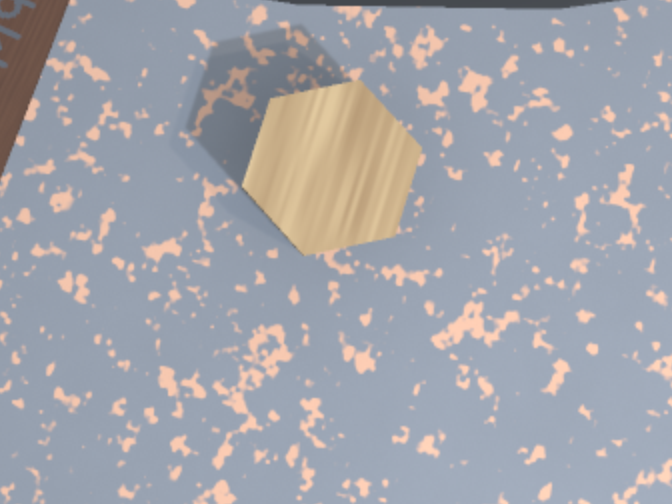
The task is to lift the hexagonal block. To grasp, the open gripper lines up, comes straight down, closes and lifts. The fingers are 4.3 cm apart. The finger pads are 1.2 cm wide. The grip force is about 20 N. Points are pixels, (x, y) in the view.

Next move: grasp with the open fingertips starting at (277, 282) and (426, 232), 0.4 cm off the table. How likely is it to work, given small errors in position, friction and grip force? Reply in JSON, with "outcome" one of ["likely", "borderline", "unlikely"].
{"outcome": "borderline"}
